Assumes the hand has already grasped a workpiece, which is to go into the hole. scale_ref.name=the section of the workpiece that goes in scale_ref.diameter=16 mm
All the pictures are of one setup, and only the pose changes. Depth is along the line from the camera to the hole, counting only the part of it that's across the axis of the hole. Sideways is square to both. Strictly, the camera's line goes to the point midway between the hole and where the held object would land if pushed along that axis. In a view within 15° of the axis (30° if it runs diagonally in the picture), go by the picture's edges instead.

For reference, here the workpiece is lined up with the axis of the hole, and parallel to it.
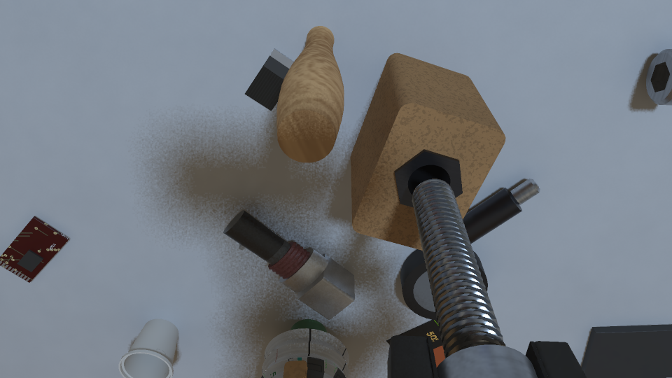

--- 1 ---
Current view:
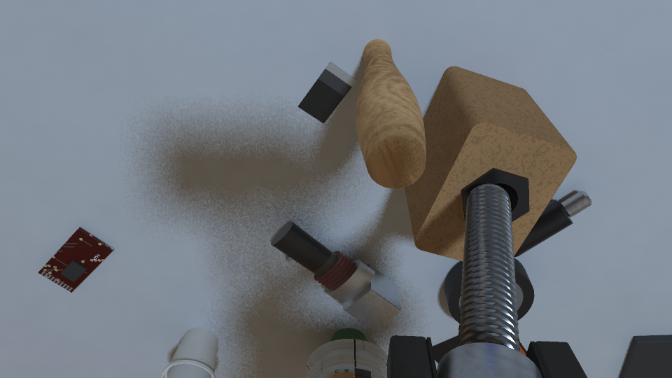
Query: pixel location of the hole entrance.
(496, 201)
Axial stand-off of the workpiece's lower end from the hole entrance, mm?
6.2 mm

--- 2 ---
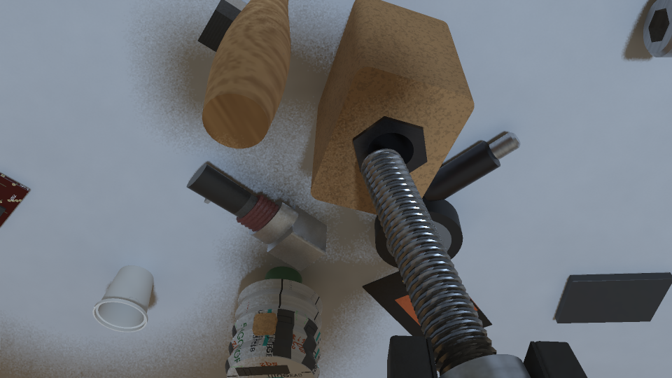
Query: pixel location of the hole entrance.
(390, 151)
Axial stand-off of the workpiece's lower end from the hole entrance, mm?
4.6 mm
